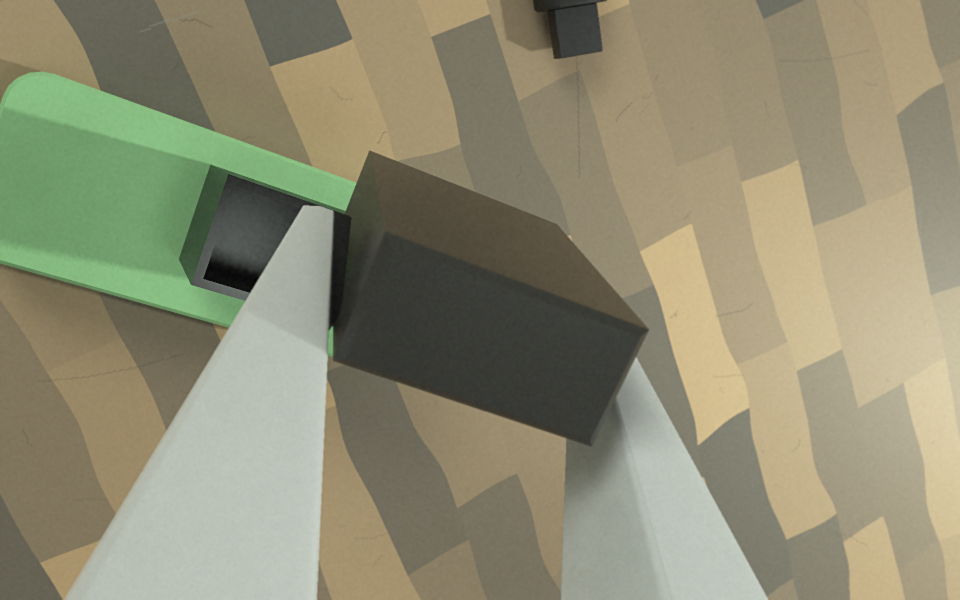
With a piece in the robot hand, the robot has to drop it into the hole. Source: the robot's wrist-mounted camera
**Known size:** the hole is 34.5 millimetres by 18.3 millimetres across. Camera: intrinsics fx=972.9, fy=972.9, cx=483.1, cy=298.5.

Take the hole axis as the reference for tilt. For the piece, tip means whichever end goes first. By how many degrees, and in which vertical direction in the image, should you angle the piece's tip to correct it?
8° down
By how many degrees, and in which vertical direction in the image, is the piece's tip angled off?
8° up
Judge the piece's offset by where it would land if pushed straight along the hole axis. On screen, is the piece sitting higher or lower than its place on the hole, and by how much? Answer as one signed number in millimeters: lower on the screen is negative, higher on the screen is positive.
+10 mm
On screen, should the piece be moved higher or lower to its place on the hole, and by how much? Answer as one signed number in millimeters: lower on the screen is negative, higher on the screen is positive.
-10 mm
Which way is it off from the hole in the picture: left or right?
Right
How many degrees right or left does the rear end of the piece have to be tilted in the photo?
12° right.
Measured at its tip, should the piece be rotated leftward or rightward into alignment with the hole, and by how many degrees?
Leftward, 12°
